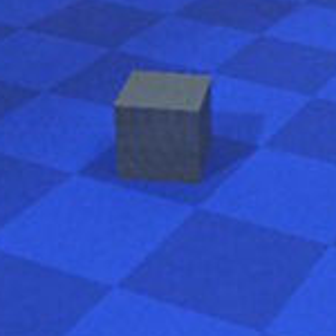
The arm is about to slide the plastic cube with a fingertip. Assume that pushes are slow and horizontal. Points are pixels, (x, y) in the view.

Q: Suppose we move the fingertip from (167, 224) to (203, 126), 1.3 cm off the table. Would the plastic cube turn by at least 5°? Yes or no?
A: Yes

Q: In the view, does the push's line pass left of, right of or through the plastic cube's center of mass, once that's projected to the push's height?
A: Right of it
